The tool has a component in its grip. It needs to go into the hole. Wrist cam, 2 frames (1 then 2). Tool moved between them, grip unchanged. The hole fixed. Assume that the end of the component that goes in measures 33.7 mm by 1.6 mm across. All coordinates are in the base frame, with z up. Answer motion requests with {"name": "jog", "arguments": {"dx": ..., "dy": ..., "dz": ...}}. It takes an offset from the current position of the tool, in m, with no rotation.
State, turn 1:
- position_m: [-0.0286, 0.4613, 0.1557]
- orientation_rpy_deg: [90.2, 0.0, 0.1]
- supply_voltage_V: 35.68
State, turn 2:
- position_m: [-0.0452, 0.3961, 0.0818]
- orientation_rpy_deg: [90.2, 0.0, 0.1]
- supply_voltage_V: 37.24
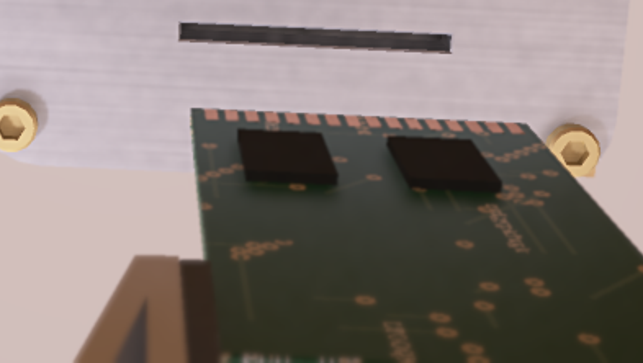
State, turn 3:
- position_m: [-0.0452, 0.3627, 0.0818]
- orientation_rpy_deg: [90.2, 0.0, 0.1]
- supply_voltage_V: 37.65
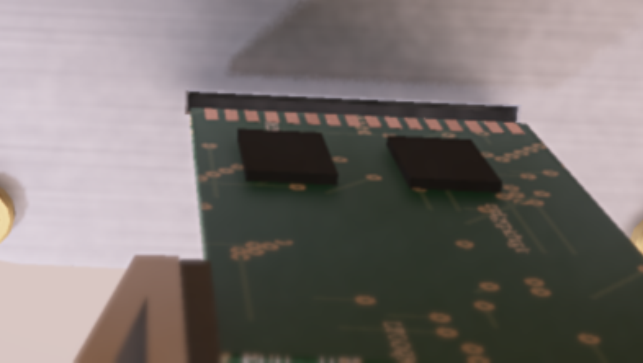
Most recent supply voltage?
37.65 V

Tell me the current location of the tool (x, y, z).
[-0.0452, 0.3627, 0.0818]

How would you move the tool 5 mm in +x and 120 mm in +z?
{"name": "jog", "arguments": {"dx": 0.0050, "dy": 0.0000, "dz": 0.1200}}

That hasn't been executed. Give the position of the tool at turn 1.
[-0.0286, 0.4613, 0.1557]
